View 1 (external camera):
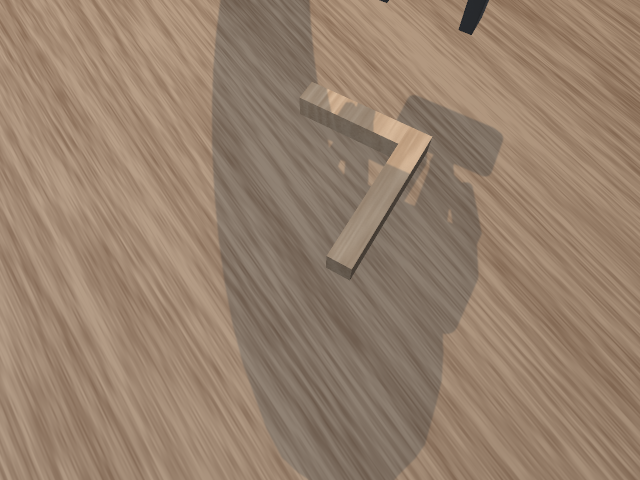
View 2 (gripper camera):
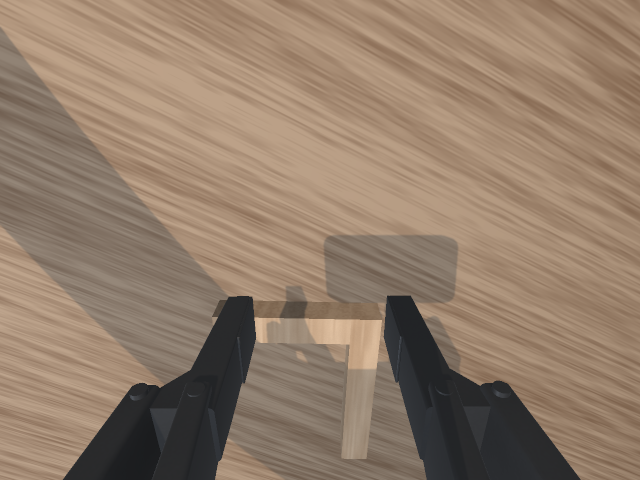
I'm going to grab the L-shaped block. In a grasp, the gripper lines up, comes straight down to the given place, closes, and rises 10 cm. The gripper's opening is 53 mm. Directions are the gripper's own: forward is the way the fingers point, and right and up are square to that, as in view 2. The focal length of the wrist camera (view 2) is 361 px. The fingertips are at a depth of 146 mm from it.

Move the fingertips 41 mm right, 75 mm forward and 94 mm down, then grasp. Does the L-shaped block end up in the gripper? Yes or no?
Yes

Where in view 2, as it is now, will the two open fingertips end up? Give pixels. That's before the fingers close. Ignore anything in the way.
(341, 366) and (416, 365)

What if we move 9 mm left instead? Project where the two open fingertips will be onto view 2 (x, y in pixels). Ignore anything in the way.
(231, 317) and (361, 316)

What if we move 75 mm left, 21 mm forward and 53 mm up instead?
(66, 176) and (198, 175)

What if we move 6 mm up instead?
(253, 304) and (386, 303)

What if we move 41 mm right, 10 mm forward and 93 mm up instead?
(360, 64) and (520, 63)
